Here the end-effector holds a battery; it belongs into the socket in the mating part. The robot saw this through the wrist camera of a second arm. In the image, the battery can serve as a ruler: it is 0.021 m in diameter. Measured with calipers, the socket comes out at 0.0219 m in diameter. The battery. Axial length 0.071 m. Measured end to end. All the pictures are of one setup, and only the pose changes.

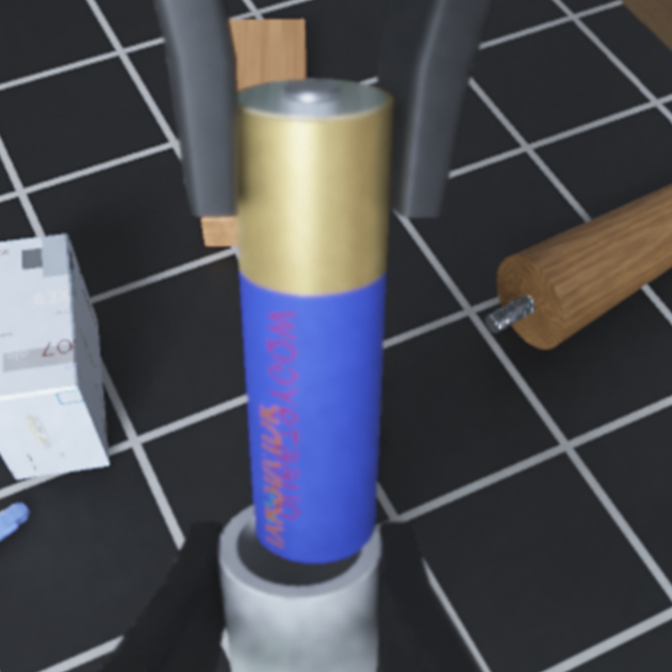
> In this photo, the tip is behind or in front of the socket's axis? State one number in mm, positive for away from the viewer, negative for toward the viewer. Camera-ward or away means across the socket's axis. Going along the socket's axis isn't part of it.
3.6
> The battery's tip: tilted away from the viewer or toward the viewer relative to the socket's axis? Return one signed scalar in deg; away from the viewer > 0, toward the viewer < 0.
-1
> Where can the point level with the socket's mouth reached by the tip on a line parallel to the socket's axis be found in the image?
(315, 528)

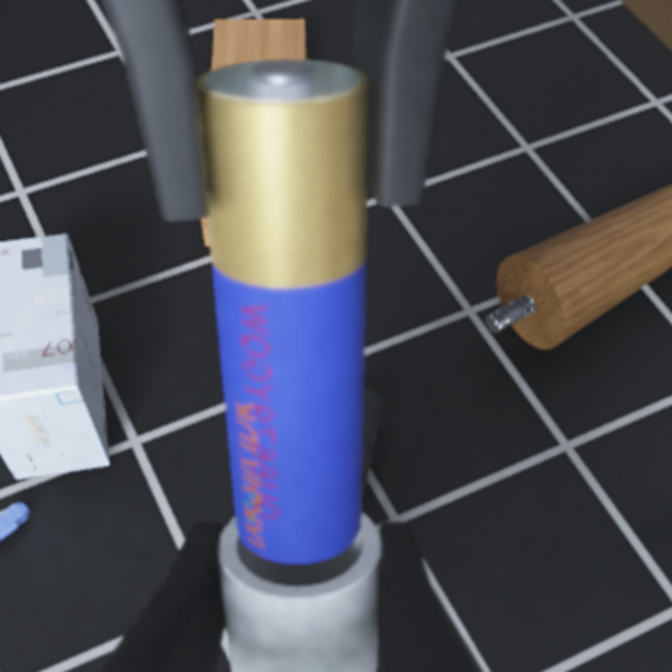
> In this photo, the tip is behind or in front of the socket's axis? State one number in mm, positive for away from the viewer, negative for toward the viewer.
0.0
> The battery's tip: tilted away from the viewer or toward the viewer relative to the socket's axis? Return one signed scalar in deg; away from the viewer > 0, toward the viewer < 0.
0
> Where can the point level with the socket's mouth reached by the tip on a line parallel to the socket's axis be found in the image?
(299, 542)

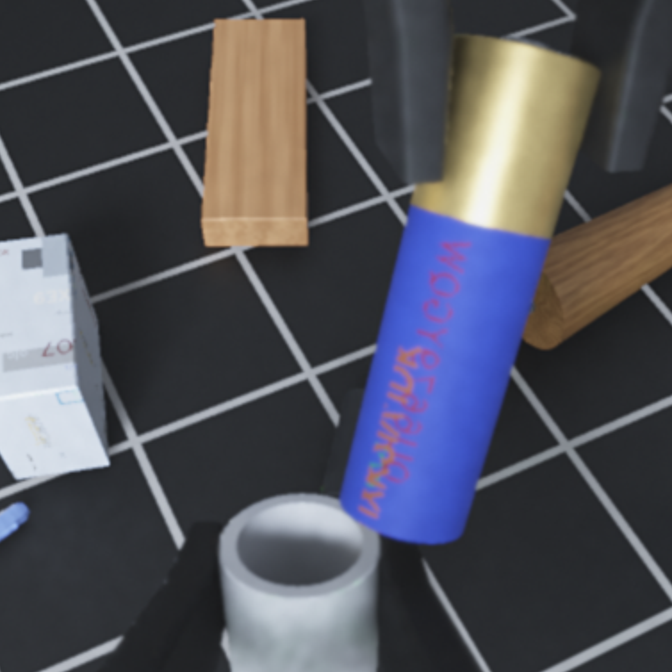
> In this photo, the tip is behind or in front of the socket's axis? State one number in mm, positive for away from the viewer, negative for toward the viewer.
-2.0
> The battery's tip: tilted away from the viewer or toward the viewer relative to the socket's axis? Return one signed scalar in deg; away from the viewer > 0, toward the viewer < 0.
-17
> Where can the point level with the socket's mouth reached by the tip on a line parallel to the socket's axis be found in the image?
(398, 551)

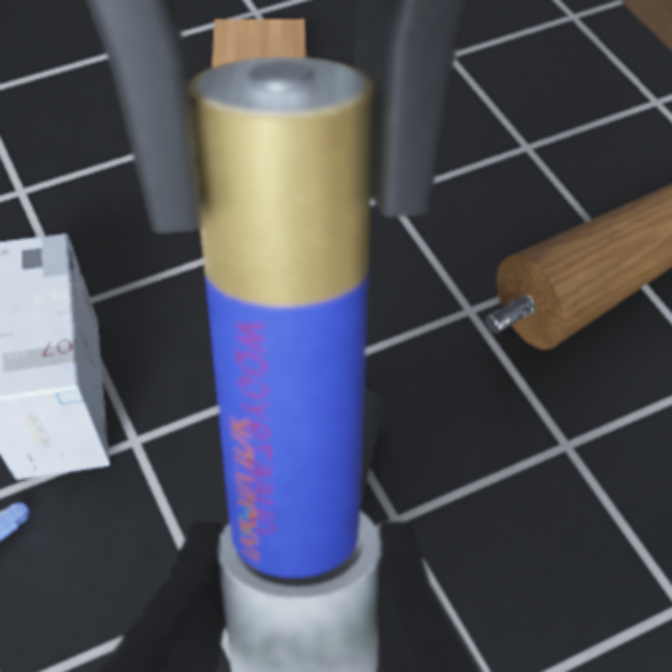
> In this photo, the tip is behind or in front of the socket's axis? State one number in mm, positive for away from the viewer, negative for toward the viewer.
-4.2
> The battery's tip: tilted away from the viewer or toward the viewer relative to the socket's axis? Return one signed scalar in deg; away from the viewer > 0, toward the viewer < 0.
3
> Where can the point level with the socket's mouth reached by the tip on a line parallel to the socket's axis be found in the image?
(296, 559)

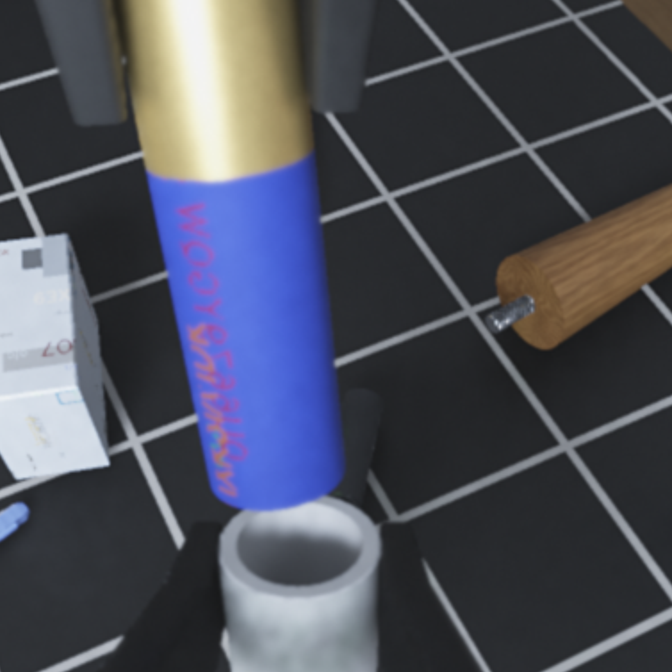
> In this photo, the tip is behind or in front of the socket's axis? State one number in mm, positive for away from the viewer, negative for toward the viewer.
-4.7
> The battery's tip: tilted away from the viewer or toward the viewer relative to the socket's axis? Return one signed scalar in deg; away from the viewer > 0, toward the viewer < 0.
-4
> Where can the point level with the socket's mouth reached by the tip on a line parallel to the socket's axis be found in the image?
(282, 561)

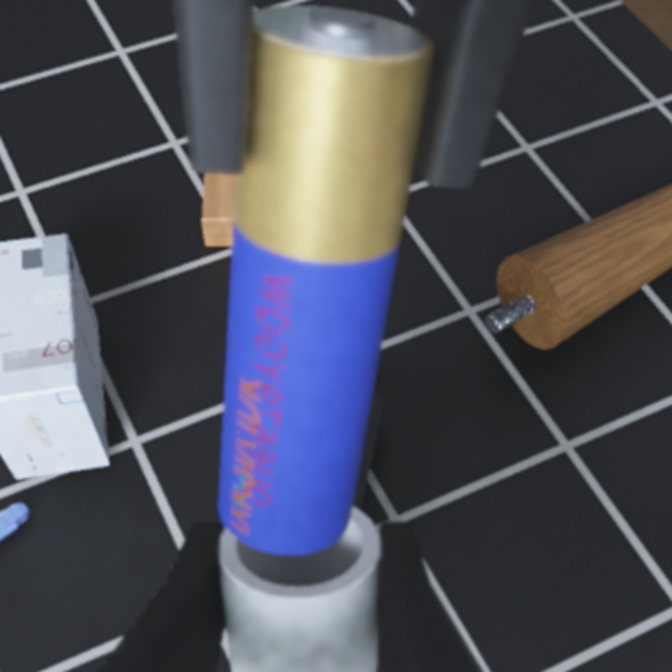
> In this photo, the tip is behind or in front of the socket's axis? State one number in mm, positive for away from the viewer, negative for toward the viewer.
-5.7
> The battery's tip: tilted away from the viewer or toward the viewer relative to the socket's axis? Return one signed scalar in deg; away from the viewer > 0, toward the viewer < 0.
2
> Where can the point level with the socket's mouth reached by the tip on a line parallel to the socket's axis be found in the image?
(287, 565)
